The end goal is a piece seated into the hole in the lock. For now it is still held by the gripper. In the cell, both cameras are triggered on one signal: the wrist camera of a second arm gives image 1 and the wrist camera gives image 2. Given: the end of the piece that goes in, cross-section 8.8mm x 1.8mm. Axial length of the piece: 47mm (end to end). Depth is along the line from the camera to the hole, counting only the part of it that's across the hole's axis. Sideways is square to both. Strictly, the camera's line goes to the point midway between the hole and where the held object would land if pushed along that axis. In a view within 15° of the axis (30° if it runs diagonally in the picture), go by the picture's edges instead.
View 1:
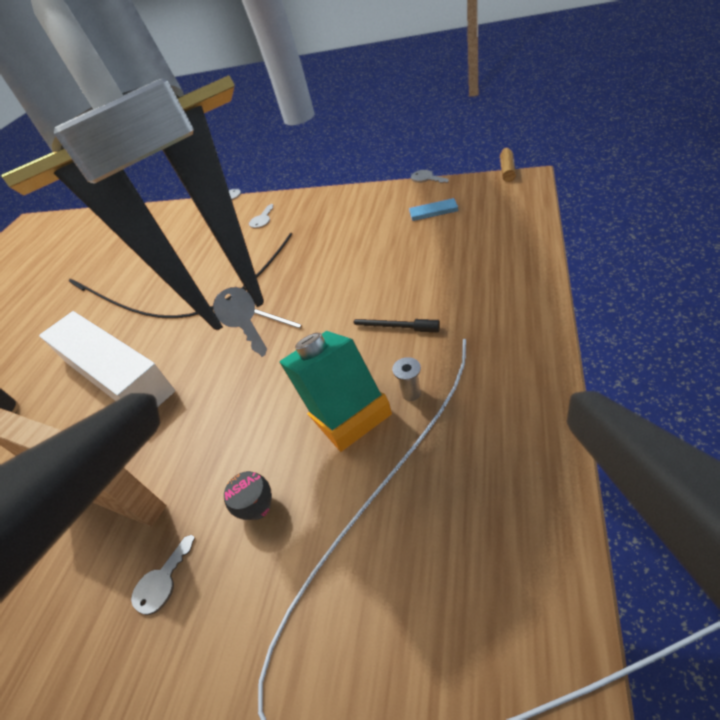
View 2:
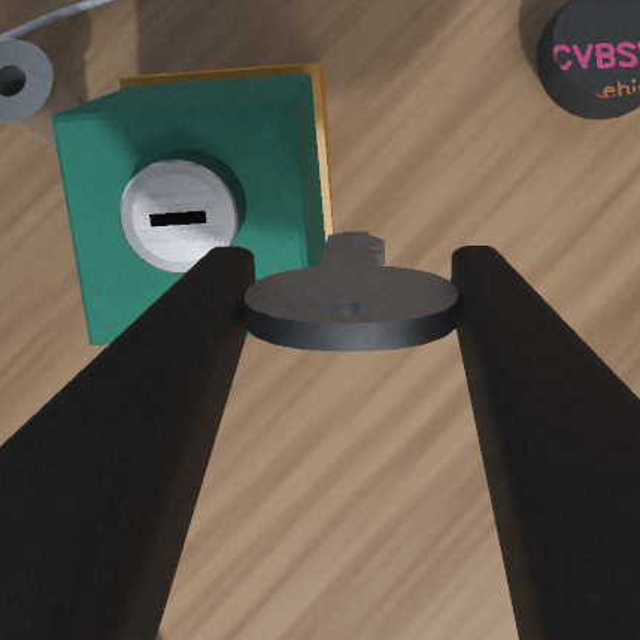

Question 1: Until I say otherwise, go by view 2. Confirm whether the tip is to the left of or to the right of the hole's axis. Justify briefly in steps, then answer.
Tip at (358, 236), hole at (178, 218)
Gap along the axis ≈ 6.0 mm
Pushed straight in, it lands at (358, 225)
Its miss has a component of 168.3 px to the right
Scale that way ≈ 6.27 px/mm
Offset = 168.3 / 6.27 = 26.8 mm
So: right
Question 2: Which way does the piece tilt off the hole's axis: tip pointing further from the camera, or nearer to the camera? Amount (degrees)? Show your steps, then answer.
If it were straight, the piece would be seen about 17° from end-on
It's seen about 12° from end-on
Its tail end leans 17 - 12 = 5° nearer to the camera, so its tip points further from the camera
So: 5° further
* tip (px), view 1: (263, 355)
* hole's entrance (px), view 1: (307, 340)
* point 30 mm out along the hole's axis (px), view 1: (284, 299)
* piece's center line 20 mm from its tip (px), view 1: (247, 329)
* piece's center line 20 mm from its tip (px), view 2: (355, 268)
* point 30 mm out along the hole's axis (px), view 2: (122, 284)
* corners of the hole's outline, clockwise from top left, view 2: (149, 214), (205, 210), (206, 223), (150, 226)
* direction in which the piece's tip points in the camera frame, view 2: [0.03, -0.16, 0.99]
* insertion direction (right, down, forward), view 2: [0.02, -0.25, 0.97]
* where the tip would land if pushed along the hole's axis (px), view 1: (268, 363)
